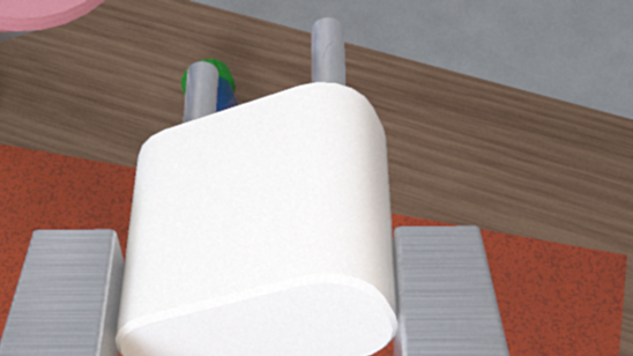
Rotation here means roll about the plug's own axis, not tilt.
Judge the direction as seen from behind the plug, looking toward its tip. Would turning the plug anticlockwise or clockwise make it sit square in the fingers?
clockwise
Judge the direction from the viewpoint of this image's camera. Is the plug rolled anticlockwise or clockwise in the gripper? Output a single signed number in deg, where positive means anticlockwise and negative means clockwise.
22.4
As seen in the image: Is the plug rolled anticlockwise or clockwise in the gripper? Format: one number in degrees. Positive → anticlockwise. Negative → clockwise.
22.4
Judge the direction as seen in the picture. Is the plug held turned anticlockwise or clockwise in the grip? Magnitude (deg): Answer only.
anticlockwise, 22.4 deg
